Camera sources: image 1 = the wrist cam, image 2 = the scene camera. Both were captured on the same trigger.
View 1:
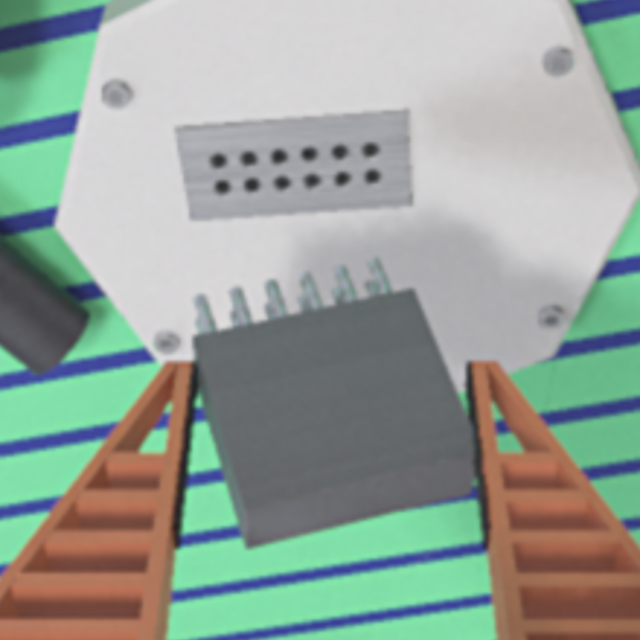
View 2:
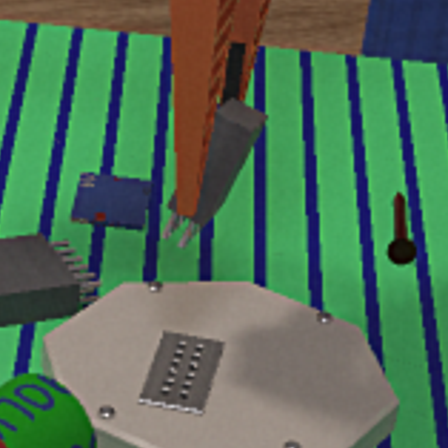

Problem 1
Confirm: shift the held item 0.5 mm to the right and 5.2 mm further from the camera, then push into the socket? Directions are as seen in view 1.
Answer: Not yet. Tilt the held item's rear end 17.8° to the left and 16.6° nearer to the camera, pivoting on its leading end. Turn it 4.7° anticlockwise, as seen from its rear end. Then make that move, and slide it straight in.
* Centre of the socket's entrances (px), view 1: (296, 169)
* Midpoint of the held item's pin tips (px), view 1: (287, 290)
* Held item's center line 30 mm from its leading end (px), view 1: (350, 466)
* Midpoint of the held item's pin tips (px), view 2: (180, 233)
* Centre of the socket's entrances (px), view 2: (182, 369)
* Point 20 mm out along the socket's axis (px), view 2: (190, 307)
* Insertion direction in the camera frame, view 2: [-0.07, 0.79, 0.60]
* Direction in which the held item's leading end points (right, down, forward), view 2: [-0.43, 0.82, 0.38]
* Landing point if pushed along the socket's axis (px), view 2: (164, 366)
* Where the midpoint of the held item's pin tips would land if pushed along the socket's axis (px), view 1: (293, 142)
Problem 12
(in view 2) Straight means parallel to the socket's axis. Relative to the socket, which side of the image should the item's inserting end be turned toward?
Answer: Right
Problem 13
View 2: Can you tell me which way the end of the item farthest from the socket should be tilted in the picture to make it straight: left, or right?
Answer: Left
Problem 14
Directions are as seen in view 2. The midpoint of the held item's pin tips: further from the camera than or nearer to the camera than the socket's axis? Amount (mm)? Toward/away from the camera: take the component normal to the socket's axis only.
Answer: Further, 0.7 mm
